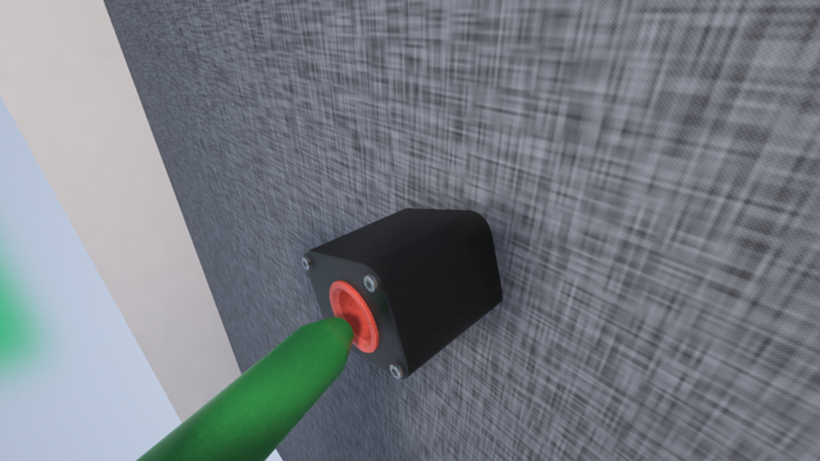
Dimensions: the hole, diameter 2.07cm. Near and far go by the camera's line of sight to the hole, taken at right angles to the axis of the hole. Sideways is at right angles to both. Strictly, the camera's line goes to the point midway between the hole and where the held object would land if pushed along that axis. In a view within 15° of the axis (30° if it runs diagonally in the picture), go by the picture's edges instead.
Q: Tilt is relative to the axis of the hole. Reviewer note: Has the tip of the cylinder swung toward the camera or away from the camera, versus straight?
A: The tip has swung 24° away from the camera.
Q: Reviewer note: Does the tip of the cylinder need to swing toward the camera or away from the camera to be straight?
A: The tip needs to swing 24° toward the camera.
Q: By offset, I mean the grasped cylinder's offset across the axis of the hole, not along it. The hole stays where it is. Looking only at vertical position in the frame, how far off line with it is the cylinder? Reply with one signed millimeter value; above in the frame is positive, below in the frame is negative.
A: -2.1 mm
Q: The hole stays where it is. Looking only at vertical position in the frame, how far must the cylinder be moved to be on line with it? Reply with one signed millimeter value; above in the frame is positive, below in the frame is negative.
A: +2.1 mm
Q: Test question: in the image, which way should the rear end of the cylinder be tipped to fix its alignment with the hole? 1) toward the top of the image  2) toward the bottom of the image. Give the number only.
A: 1
